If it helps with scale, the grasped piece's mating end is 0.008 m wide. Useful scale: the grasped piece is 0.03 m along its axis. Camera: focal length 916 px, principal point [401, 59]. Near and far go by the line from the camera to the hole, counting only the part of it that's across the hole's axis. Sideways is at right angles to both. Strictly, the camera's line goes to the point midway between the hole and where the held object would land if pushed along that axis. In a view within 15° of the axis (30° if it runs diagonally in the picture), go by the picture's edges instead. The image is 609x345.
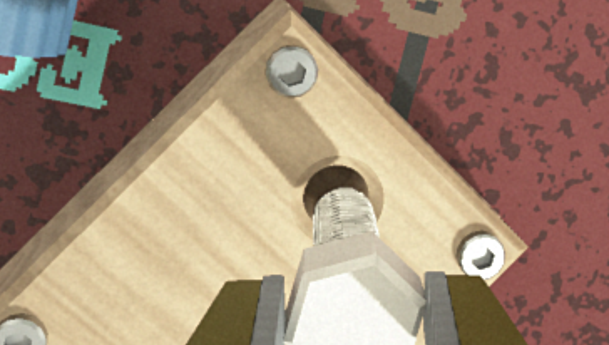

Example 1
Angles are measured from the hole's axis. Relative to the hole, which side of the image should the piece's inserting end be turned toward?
Left
